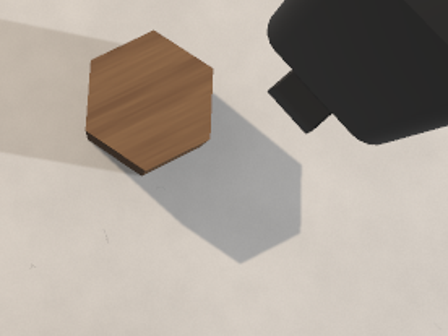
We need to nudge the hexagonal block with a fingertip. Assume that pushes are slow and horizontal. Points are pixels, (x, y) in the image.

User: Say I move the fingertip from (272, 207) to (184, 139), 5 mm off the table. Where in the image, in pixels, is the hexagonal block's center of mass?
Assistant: (147, 105)

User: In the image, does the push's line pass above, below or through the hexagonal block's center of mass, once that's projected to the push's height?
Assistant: Through it

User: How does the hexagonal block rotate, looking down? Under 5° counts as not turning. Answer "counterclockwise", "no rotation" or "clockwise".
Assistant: no rotation
